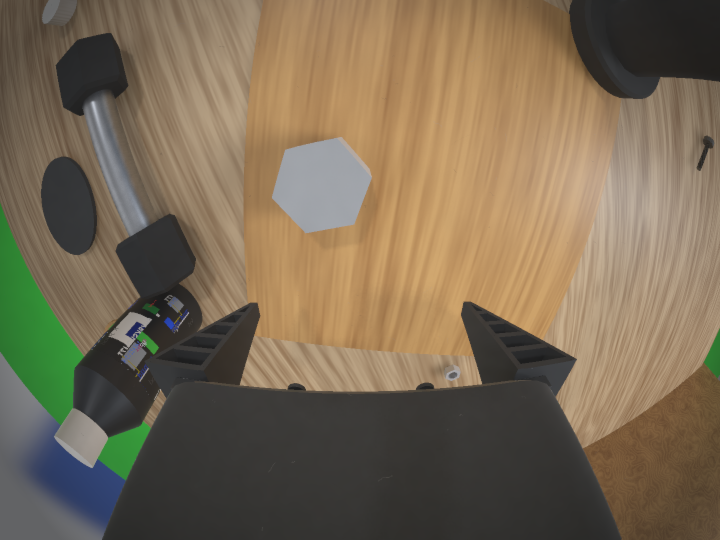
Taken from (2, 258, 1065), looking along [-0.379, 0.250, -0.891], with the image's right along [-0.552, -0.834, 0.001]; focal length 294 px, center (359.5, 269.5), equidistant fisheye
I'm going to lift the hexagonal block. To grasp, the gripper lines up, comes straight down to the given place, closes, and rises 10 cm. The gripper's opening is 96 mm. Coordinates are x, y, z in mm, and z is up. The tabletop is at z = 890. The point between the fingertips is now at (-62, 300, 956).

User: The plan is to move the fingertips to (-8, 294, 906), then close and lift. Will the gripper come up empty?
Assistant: No

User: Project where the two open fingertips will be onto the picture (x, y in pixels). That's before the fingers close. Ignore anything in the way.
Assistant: (233, 188) and (402, 182)

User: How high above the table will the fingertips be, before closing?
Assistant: 16 mm
